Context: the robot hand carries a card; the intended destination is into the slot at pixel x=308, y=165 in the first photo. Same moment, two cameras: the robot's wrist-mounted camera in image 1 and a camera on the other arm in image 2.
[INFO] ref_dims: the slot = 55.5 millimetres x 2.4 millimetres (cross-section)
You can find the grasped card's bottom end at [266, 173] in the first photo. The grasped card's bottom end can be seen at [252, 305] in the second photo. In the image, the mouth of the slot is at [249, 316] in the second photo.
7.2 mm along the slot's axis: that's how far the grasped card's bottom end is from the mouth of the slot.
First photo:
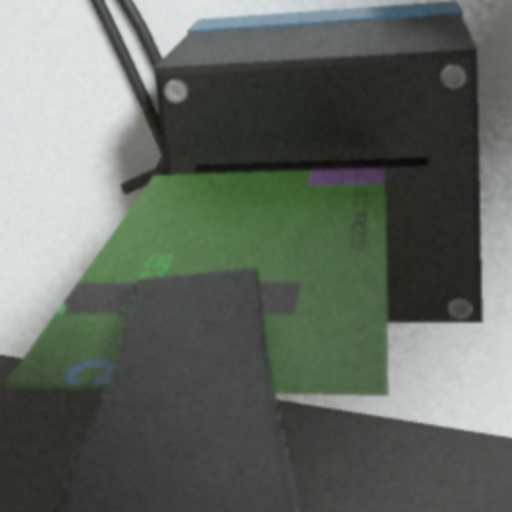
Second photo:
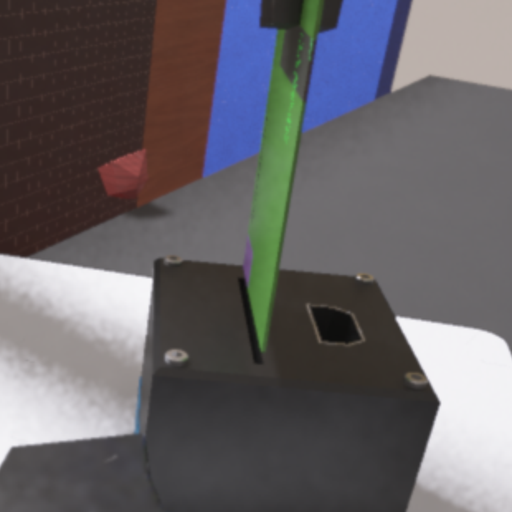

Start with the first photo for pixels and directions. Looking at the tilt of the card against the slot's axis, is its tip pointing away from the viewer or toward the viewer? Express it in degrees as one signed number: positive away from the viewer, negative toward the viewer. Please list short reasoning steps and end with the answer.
If it were straight, the card would be seen about 23° from end-on
It's seen about 21° from end-on
Its tail end leans 23 - 21 = 2° toward the viewer, so its tip points away from the viewer
So: 2
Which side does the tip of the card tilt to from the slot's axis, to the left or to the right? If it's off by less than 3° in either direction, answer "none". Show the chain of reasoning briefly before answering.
Tip at [266, 173]
30 mm back along its center line: [247, 225]
If it were straight, that would be at [247, 229]
The difference has a component of 1.0 px to the left
At about 5.04 px/mm, that's 1.0 / 5.04 = 0.2 mm
Its tail end leans asin(0.2 / 30) = 0° that way
So: none
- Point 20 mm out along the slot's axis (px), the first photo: [301, 198]
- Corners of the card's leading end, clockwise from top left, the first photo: [159, 175], [378, 168], [378, 172], [159, 178]
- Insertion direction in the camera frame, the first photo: [0.19, -0.29, 0.94]
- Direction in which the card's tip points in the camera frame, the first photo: [0.19, -0.26, 0.95]
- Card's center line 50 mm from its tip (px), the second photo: [284, 99]
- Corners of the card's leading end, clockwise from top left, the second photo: [243, 268], [246, 268], [264, 350], [260, 350]
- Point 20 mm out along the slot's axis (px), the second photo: [262, 244]
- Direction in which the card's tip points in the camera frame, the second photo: [-0.06, 0.84, 0.54]
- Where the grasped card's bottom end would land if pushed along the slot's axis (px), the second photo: [248, 331]
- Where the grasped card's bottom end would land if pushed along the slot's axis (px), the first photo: [269, 162]
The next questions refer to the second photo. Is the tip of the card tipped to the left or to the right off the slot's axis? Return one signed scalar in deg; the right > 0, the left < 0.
1
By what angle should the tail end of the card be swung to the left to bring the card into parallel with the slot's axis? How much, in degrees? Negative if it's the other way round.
-1
